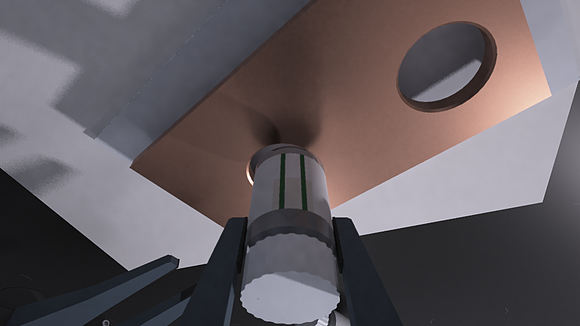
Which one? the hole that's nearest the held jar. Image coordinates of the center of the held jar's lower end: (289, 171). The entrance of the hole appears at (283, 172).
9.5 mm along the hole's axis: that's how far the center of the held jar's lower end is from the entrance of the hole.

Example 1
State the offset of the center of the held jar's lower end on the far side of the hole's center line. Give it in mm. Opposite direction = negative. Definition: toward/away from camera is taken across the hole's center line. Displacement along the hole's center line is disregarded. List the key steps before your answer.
Leading end at (289, 171), hole at (283, 172)
Gap along the axis ≈ 9.5 mm
Pushed straight in, it lands at (290, 157)
Its miss has a component of 15.6 px closer to the camera
Scale that way ≈ 1.66 px/mm
Offset = 15.6 / 1.66 = 9.4 mm
Final answer: -9.4

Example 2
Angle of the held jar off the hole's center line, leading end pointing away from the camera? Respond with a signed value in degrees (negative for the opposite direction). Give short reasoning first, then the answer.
If it were straight, the held jar would be seen about 42° from end-on
It's seen about 39° from end-on
Its tail end leans 42 - 39 = 3° closer to the camera, so its leading end points farther from the camera
Final answer: 3

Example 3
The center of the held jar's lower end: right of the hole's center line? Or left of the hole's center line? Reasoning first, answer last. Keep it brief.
Leading end at (289, 171), hole at (283, 172)
Gap along the axis ≈ 9.5 mm
Pushed straight in, it lands at (290, 157)
Its miss has a component of 6.4 px right
Scale that way ≈ 2.2 px/mm
Offset = 6.4 / 2.2 = 2.9 mm
Final answer: Right
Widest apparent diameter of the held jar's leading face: 59 px
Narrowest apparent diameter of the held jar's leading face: 46 px
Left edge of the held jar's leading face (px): (260, 171)
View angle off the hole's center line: 42°
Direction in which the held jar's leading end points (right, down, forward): [0.00, -0.60, 0.80]
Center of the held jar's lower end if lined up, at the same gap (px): (282, 187)
